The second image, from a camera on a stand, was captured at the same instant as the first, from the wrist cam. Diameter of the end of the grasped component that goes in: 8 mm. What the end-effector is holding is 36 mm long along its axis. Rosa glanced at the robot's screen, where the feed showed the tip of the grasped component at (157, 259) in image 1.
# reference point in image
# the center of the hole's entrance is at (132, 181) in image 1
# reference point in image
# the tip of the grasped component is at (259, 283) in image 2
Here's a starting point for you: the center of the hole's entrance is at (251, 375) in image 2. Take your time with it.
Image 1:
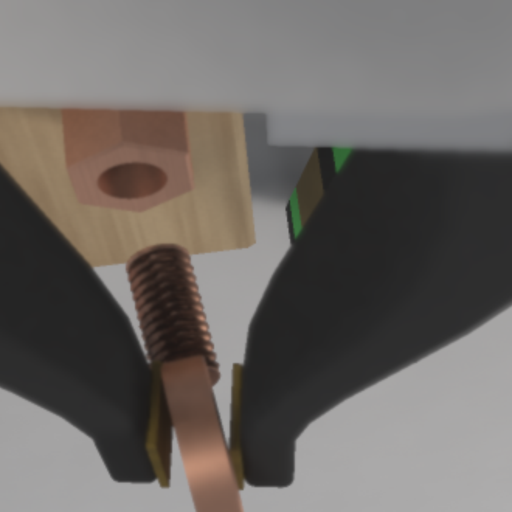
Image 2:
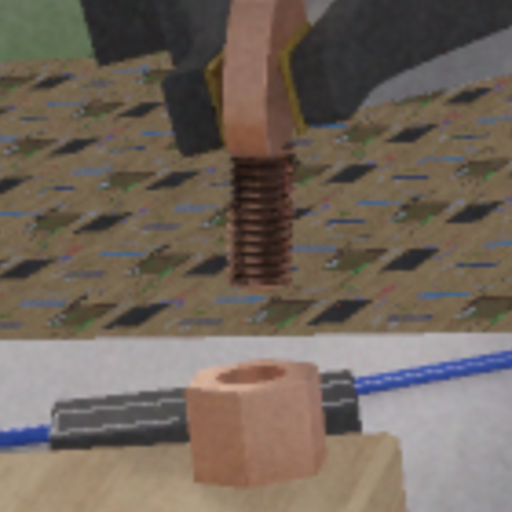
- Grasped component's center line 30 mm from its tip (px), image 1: (216, 494)
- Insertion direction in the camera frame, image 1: [-0.12, -0.94, 0.31]
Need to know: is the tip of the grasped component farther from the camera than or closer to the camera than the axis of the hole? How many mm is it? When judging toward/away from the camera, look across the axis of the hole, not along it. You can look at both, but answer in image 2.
0 mm
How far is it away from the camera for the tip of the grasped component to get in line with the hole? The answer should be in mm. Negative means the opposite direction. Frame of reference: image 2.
0
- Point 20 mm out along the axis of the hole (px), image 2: (234, 208)
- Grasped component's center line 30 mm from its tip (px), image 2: (267, 26)
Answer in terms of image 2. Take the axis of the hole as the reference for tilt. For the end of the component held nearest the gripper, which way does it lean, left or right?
right
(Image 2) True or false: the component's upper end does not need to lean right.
true
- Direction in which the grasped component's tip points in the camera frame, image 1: [-0.25, -0.92, 0.31]
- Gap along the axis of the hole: 11 mm
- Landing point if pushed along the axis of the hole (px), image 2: (268, 373)
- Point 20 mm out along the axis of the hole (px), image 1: (147, 332)
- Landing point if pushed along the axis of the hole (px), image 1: (148, 178)
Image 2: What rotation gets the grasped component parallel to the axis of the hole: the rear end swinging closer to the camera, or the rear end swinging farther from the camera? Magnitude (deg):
Farther, 1 degree
